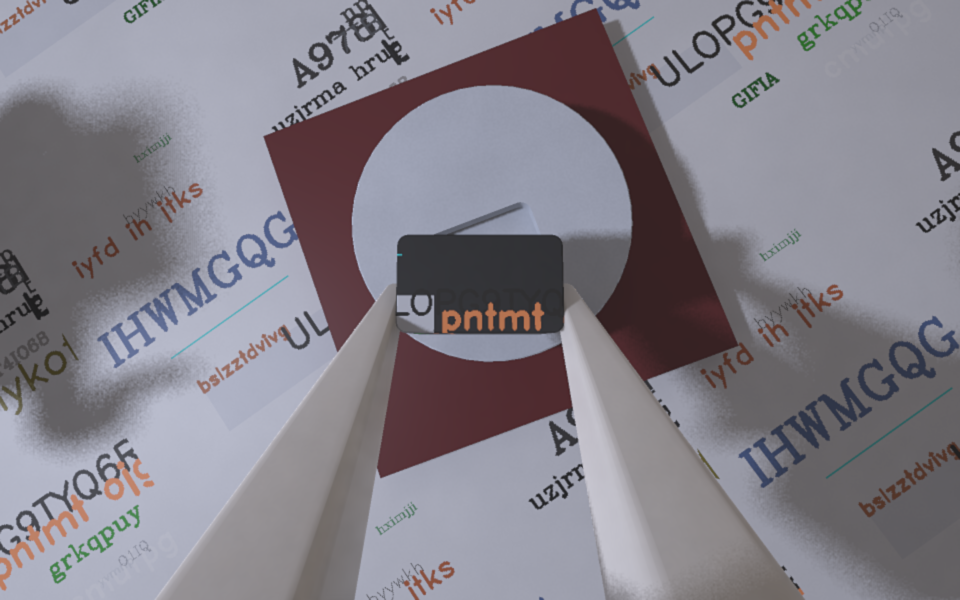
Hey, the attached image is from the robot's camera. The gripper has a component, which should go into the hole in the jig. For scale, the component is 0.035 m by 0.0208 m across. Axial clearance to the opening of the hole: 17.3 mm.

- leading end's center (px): (480, 294)
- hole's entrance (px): (483, 255)
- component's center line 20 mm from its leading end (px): (480, 284)
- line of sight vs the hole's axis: 10°
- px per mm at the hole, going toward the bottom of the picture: 3.2
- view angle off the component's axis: 6°
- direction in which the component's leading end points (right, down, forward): [0.00, 0.10, 1.00]
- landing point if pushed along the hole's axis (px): (482, 299)

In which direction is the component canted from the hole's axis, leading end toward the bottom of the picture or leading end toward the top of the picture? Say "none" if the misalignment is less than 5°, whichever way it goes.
none

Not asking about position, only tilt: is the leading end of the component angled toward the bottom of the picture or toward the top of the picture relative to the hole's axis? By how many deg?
down, 2°

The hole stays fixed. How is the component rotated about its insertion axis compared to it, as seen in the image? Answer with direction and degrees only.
clockwise 20 degrees

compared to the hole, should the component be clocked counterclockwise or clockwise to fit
counterclockwise

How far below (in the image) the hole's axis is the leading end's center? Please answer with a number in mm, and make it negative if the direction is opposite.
13.5

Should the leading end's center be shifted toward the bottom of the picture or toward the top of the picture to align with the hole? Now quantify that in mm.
up, 13.5 mm
